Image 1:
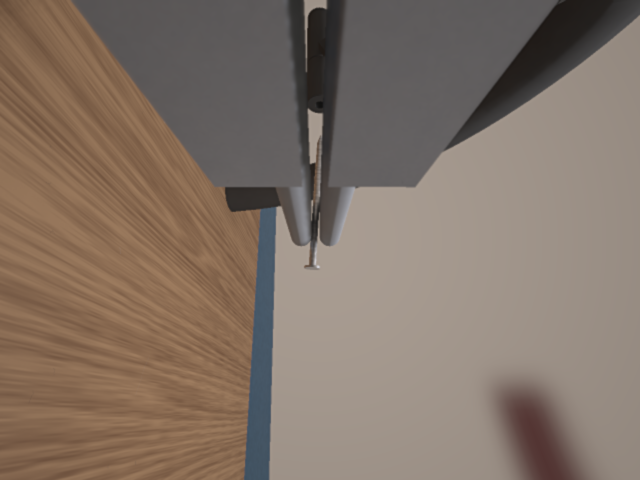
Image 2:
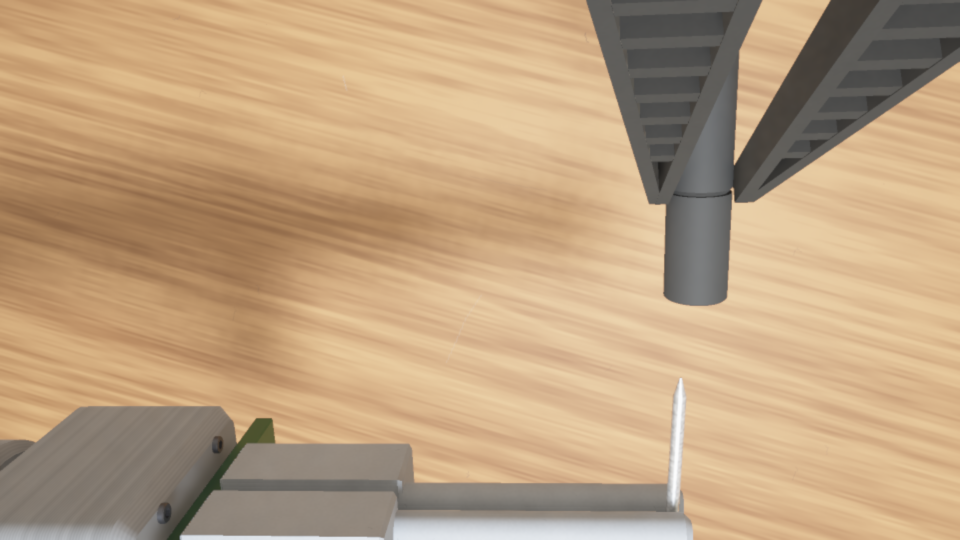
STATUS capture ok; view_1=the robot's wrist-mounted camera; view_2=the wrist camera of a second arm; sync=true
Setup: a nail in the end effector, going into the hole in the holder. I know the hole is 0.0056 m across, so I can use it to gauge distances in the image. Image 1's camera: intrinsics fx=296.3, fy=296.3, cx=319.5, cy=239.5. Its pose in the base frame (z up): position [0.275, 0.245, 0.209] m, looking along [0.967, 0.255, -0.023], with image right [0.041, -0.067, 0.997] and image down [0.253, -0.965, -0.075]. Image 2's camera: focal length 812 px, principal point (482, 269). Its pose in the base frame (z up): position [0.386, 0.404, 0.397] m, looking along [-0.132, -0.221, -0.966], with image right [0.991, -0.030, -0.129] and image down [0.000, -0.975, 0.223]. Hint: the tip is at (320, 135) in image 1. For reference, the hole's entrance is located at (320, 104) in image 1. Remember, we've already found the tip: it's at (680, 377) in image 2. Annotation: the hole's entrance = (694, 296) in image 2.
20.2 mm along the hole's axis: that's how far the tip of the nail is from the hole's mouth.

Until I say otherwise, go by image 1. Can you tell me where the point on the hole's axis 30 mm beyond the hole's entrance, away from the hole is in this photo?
(320, 155)
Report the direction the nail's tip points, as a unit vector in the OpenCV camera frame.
[0.06, -0.96, 0.27]
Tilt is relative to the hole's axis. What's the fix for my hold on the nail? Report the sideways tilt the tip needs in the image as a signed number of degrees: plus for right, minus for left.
-3°
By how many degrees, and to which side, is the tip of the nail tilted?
3° to the right
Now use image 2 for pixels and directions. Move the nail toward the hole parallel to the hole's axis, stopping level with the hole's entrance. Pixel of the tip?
(683, 297)
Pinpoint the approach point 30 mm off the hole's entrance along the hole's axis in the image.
(690, 414)
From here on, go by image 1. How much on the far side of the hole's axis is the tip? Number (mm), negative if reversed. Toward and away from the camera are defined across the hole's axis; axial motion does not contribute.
-2.6
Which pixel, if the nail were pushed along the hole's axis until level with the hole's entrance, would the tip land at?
(320, 101)
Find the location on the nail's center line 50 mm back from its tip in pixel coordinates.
(314, 228)
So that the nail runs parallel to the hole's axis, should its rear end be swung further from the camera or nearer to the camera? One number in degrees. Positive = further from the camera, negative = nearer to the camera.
1
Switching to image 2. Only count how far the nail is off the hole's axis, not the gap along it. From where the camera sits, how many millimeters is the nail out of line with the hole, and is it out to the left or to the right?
2.5 mm, to the left
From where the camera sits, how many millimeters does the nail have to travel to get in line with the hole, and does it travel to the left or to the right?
2.5 mm, to the right
